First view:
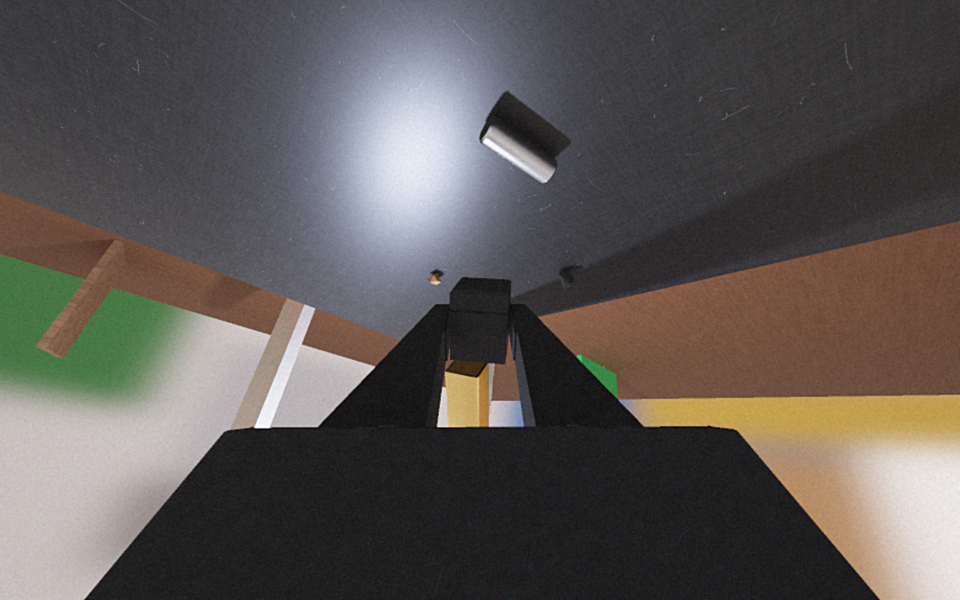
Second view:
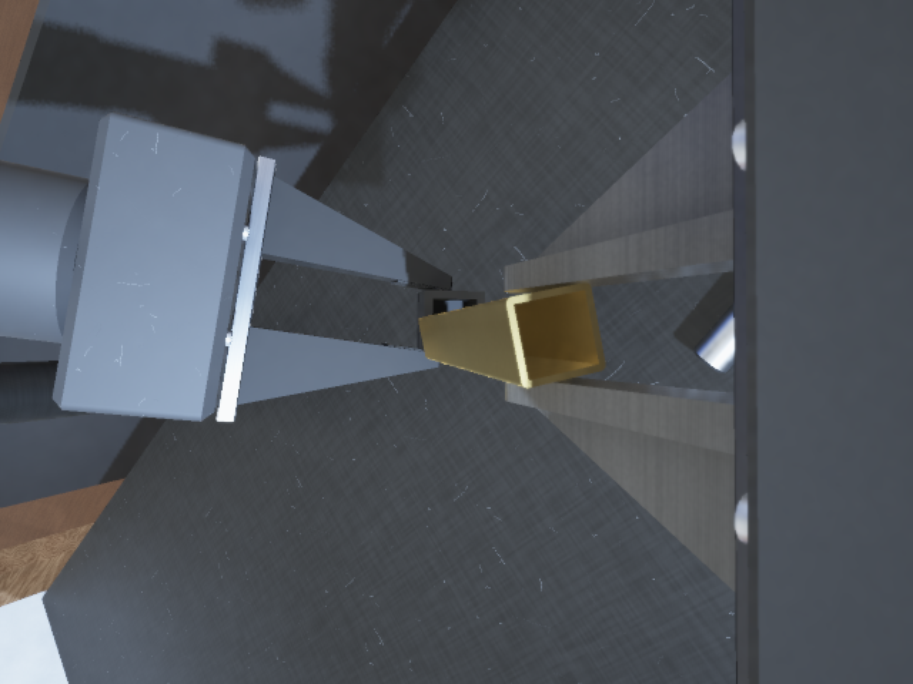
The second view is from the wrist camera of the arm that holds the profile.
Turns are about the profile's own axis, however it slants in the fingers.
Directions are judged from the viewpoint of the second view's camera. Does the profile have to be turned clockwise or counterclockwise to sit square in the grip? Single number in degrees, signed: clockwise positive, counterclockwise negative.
11

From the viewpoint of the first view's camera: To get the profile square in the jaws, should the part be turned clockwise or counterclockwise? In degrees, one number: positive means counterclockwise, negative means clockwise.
11

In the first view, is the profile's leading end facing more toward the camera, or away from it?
toward
